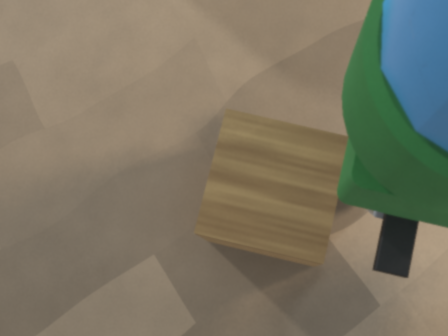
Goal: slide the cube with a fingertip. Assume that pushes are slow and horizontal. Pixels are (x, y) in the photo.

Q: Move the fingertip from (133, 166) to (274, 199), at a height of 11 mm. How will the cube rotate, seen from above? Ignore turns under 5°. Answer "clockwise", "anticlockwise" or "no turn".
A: no turn
